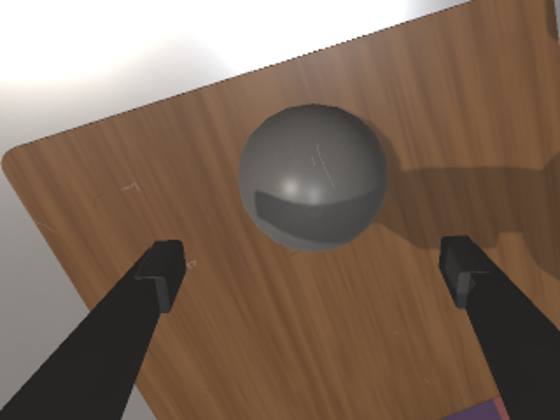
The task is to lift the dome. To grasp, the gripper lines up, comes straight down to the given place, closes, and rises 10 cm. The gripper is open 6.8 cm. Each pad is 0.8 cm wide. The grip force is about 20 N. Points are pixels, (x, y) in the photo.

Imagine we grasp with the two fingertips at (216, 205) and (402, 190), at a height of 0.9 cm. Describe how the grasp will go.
It's held firmly, and lifts cleanly.
